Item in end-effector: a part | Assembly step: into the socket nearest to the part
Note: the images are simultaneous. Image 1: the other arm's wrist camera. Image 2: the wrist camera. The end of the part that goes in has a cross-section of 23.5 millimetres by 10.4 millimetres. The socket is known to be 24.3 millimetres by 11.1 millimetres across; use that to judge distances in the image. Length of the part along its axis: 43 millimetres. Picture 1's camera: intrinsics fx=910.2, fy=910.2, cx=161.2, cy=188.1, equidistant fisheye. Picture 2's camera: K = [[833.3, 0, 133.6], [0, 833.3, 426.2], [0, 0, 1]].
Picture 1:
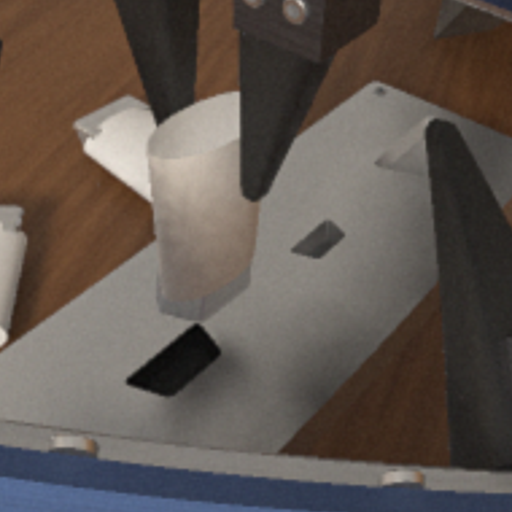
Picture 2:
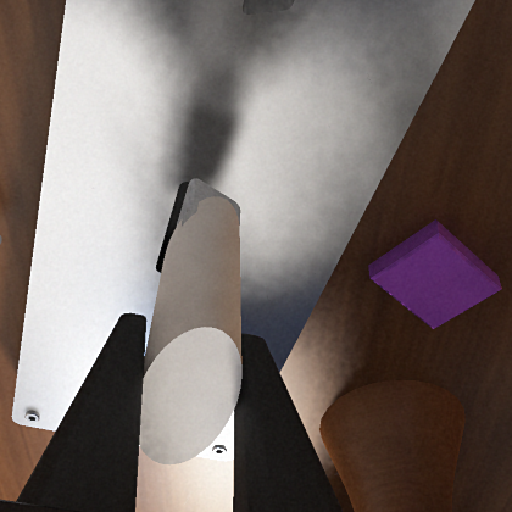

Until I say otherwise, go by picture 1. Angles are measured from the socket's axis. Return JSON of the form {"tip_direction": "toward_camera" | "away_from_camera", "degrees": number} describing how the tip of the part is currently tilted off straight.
{"tip_direction": "toward_camera", "degrees": 4}

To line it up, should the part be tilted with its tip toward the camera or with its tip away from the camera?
Tilt it 4° with its tip away from the camera.

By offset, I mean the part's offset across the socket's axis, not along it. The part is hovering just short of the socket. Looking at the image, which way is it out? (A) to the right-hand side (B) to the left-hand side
A

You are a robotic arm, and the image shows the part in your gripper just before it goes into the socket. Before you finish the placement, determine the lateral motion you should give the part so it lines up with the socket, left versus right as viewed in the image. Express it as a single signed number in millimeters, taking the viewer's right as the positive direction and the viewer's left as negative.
-7 mm

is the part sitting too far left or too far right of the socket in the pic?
too far right

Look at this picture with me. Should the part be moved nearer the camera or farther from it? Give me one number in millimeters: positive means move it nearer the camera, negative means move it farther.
+8 mm

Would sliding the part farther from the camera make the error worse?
Yes

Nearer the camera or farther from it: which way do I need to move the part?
Nearer the camera.
